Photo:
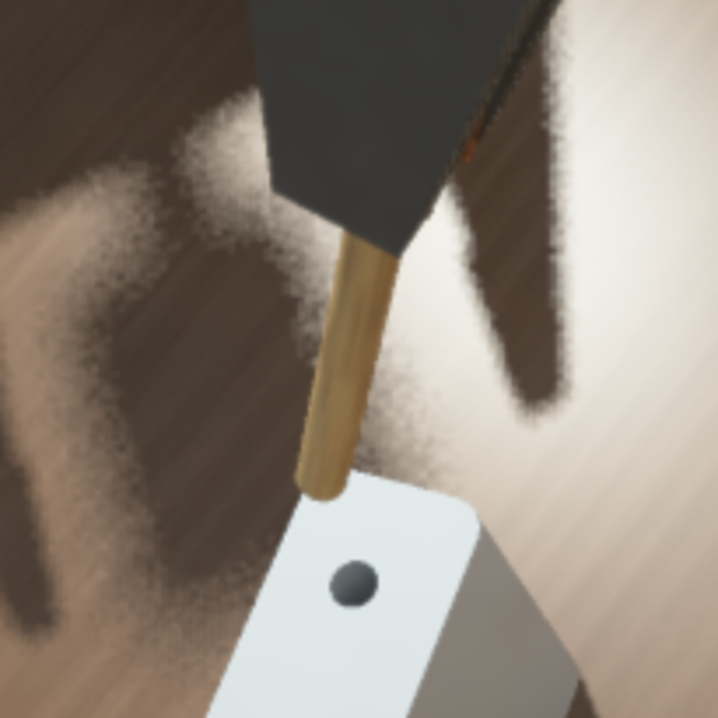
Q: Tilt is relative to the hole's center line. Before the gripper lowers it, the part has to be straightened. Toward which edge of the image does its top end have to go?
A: Left
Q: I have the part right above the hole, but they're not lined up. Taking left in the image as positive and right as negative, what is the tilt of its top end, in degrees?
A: -24°
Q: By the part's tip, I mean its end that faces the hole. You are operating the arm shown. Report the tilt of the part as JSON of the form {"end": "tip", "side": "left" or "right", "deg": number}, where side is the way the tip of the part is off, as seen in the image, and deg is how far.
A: {"end": "tip", "side": "left", "deg": 24}
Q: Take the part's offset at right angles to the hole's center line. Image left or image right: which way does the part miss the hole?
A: Image right
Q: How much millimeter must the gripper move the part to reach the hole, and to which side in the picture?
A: 6.8 mm to the left
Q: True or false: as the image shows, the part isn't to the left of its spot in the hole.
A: True
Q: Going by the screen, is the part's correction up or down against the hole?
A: The correction is up on the screen.
